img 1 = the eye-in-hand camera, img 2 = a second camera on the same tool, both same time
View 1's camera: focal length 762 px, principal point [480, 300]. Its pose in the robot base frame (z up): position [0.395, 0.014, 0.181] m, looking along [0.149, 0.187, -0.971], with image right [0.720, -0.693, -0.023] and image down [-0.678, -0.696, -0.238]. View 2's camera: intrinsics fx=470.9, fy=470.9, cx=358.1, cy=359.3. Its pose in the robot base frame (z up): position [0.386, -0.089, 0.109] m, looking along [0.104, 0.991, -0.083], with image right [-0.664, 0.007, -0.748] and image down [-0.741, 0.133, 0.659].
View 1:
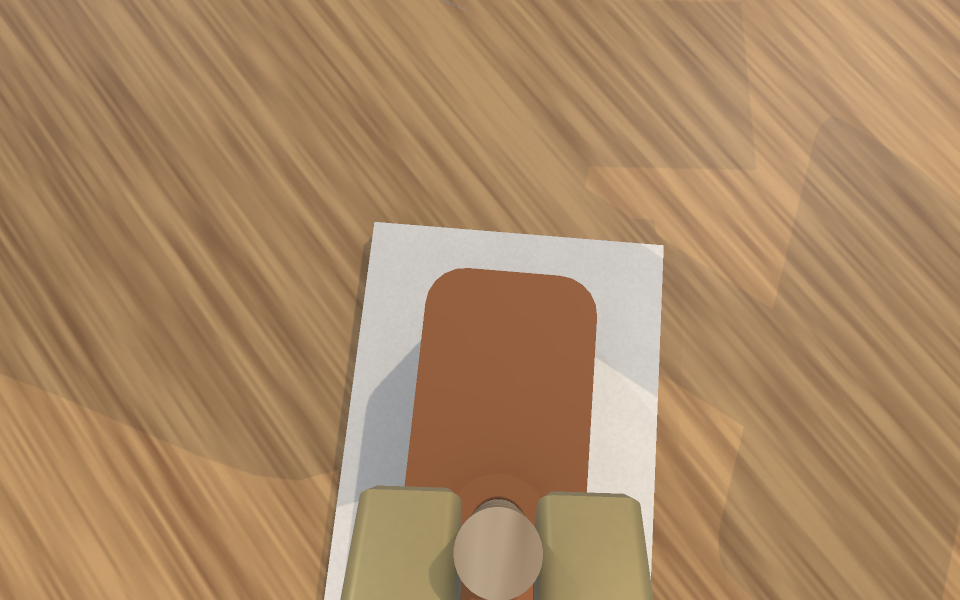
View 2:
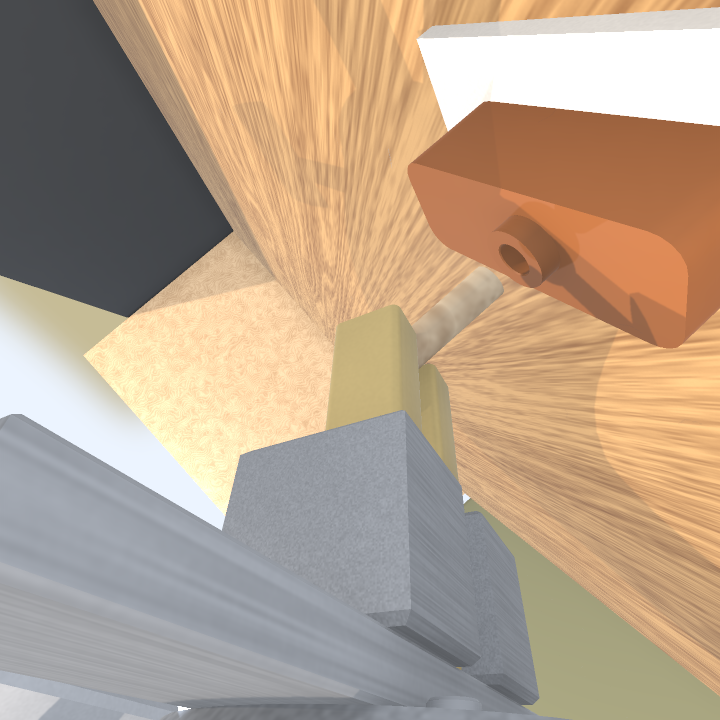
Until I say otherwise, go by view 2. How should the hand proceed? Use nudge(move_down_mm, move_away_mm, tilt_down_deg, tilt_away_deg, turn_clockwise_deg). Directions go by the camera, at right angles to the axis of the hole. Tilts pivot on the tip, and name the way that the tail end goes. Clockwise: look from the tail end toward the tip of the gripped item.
nudge(0.1, -0.1, 0, 0, 0)
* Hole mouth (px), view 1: [498, 526]
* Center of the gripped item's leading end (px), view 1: [498, 527]
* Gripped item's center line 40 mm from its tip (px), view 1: [498, 550]
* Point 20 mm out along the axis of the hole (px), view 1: [497, 534]
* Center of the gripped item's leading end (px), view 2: [490, 280]
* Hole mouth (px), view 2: [513, 260]
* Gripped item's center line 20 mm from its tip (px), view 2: [422, 341]
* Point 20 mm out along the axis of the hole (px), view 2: [446, 320]
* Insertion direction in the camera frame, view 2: [0.75, -0.66, 0.08]
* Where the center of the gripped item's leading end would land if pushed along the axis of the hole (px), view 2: [513, 260]
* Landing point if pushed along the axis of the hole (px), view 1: [498, 525]
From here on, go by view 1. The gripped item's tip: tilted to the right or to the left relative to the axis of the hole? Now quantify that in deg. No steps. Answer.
0 deg
